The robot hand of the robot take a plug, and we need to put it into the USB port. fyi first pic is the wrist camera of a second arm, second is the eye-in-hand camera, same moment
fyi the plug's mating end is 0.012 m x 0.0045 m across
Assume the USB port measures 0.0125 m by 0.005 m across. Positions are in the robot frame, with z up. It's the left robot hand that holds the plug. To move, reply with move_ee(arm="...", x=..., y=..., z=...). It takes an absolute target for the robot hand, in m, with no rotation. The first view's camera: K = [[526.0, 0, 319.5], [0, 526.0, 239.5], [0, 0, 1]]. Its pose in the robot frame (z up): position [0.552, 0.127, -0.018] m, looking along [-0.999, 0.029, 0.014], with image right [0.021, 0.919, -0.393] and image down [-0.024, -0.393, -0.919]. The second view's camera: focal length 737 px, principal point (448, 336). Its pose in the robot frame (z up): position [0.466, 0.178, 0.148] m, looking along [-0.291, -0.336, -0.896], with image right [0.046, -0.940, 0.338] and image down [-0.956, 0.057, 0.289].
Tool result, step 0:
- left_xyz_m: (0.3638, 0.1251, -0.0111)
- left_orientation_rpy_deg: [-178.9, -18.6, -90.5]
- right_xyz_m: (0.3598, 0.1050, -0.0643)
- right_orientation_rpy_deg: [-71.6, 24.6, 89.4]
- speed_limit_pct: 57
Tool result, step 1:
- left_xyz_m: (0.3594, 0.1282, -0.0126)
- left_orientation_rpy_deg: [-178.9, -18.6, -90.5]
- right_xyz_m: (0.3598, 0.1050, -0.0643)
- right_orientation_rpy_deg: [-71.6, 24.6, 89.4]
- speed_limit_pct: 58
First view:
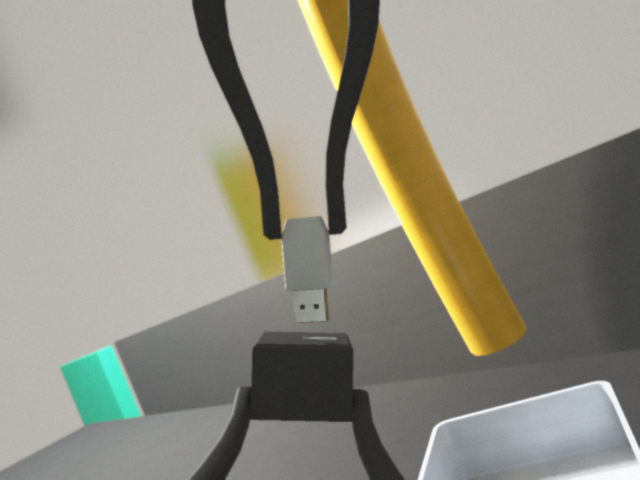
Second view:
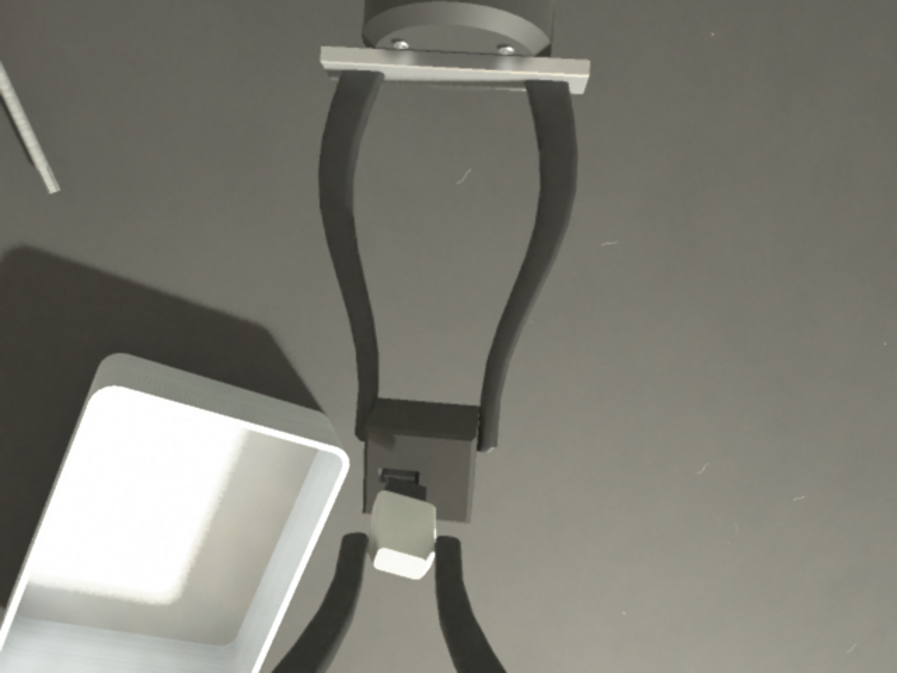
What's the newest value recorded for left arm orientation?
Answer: [-178.9, -18.6, -90.5]
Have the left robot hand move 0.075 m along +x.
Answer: move_ee(arm="left", x=0.4344, y=0.1282, z=-0.0126)
